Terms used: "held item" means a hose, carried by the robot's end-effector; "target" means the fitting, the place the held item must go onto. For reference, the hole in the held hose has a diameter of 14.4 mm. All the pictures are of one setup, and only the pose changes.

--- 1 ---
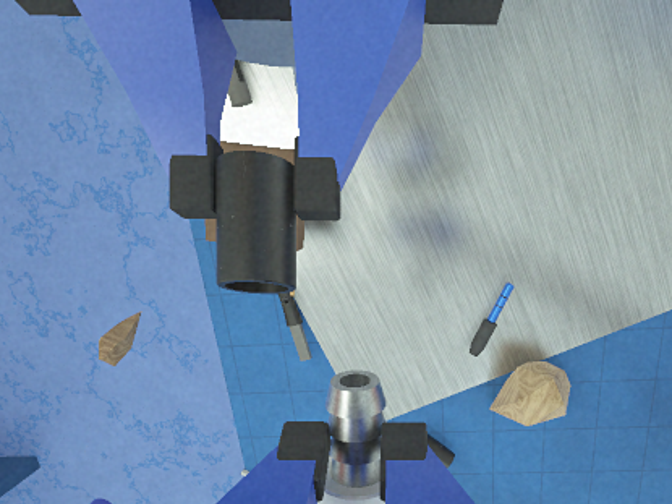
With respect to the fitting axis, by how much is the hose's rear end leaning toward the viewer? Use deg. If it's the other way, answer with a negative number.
-25

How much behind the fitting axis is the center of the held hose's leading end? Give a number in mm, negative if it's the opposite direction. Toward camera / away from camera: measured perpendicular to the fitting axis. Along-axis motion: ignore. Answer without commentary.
20

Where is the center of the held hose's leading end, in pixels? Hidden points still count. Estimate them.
(257, 287)

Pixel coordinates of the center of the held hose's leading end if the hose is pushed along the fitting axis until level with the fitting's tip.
(265, 352)

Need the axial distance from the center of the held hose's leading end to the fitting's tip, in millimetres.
16 mm

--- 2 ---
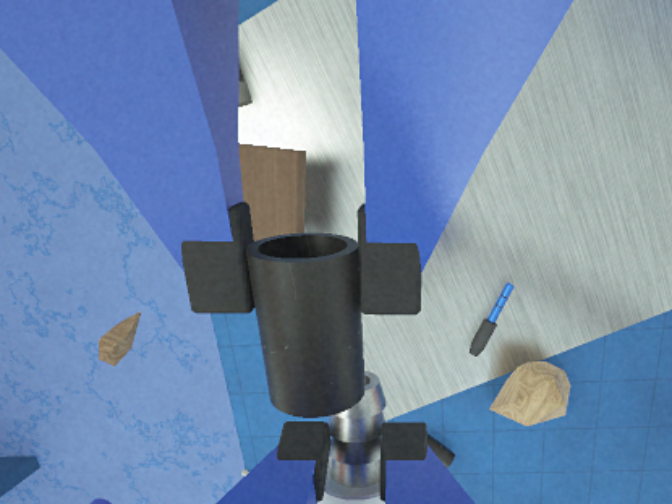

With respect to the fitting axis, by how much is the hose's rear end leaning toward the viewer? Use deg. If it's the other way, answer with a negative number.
3

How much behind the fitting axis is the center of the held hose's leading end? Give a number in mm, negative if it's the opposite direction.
-14

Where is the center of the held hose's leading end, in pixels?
(318, 392)

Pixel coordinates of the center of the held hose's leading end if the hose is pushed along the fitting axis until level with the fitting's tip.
(319, 414)

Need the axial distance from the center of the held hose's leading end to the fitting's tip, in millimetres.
5 mm

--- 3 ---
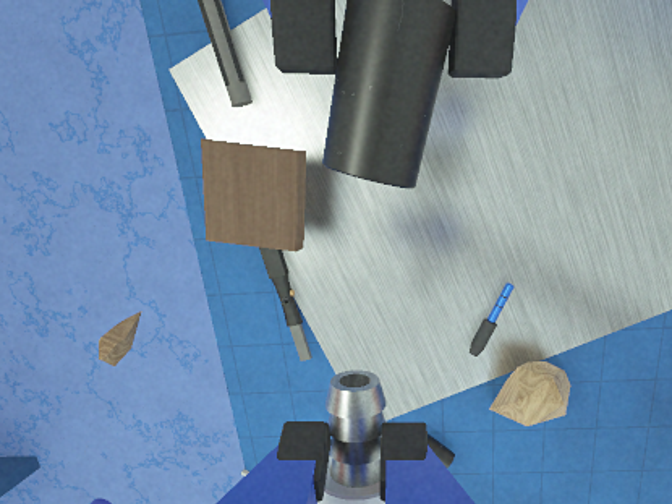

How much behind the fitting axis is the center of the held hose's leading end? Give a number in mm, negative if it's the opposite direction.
3

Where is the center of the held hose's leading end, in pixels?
(369, 176)

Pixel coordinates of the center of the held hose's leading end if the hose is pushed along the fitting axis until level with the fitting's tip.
(373, 374)

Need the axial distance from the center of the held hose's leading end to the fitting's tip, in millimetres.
42 mm

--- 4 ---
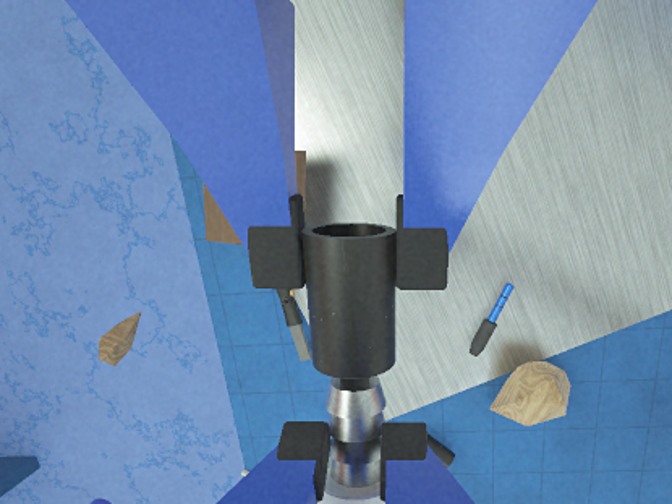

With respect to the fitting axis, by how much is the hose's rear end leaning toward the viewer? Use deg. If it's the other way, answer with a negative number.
0

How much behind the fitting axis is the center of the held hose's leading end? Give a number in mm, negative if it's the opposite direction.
0

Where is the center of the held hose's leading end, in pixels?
(354, 361)

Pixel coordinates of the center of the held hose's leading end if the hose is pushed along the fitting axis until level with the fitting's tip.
(355, 380)

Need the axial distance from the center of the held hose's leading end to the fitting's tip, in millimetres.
5 mm

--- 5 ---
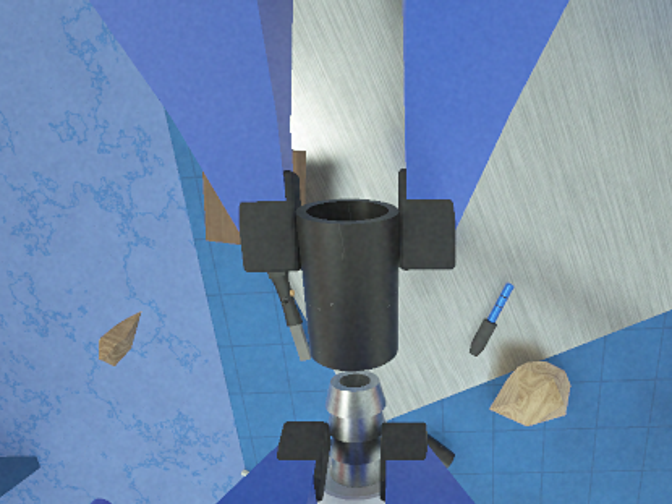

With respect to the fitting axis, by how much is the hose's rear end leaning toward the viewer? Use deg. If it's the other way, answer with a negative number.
6

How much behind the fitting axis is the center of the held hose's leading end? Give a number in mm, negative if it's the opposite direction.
-5

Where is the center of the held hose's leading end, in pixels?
(354, 349)

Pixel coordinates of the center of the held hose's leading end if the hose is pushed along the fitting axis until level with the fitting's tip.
(355, 390)

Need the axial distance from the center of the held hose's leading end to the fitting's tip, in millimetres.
9 mm

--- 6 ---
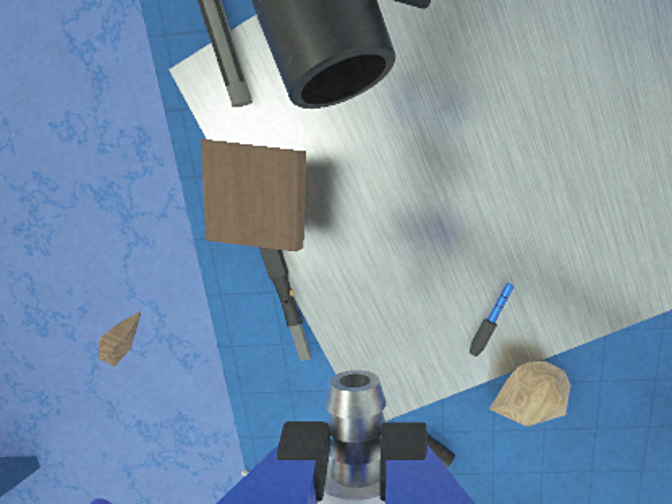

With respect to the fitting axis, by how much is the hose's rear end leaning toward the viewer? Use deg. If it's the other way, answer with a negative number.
-16

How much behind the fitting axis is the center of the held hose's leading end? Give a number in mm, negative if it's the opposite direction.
-7

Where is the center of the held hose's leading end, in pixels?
(343, 80)

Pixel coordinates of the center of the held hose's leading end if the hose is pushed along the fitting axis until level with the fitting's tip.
(355, 396)

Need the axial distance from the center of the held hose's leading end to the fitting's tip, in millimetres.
56 mm

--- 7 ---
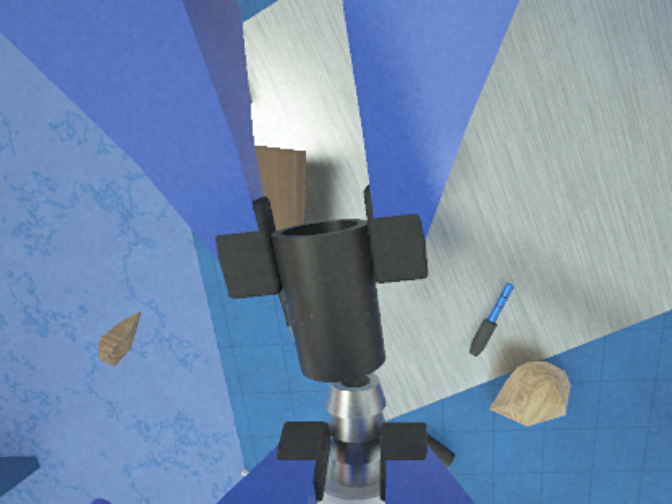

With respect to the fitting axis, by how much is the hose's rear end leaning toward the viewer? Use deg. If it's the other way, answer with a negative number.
-1

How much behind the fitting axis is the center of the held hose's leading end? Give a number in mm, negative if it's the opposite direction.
-3

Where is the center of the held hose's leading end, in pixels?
(343, 363)

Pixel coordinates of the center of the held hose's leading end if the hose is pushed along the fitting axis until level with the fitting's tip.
(344, 387)

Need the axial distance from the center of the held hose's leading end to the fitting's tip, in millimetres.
6 mm
